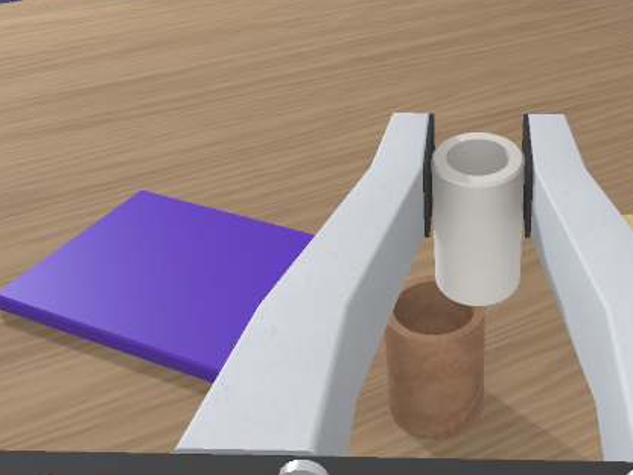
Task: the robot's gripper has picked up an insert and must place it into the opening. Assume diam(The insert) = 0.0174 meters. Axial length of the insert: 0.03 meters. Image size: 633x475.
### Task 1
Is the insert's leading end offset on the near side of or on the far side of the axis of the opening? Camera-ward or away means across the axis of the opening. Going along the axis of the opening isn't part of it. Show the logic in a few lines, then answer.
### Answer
Tip at (477, 275), opening at (434, 306)
Gap along the axis ≈ 10.2 mm
Pushed straight in, it lands at (477, 313)
Its miss has a component of 7.3 px to the near side
Scale that way ≈ 3.09 px/mm
Offset = 7.3 / 3.09 = 2.4 mm
Final answer: Near side

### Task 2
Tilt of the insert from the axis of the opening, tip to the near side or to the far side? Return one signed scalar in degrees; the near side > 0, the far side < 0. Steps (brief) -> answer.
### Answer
If it were straight, the insert would be seen about 52° from end-on
It's seen about 47° from end-on
Its top leans 52 - 47 = 5° to the near side, so its tip points to the far side
Final answer: -5
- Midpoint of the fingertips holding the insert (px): (478, 146)
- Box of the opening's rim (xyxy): [393, 281, 475, 334]
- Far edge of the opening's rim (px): (434, 281)
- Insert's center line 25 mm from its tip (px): (477, 178)
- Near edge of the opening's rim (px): (433, 335)
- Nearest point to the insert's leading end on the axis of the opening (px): (433, 268)
